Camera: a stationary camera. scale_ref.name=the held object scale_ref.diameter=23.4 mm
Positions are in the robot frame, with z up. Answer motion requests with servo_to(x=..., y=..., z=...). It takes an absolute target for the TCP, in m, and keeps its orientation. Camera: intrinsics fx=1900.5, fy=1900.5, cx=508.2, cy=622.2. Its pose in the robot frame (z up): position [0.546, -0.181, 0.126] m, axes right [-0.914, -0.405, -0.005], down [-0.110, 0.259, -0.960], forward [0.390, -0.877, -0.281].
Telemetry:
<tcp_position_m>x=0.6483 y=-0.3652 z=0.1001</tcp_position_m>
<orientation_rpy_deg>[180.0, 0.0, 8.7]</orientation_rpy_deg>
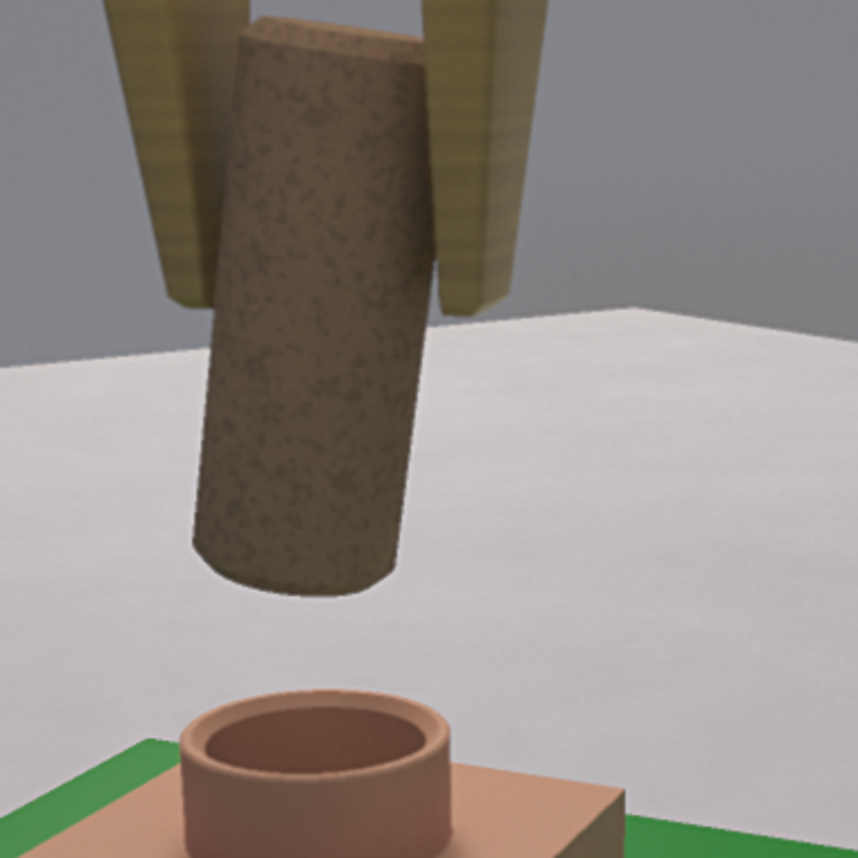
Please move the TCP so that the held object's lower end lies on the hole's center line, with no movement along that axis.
servo_to(x=0.6505, y=-0.3729, z=0.1001)
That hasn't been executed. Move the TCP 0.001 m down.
servo_to(x=0.6483, y=-0.3652, z=0.0991)
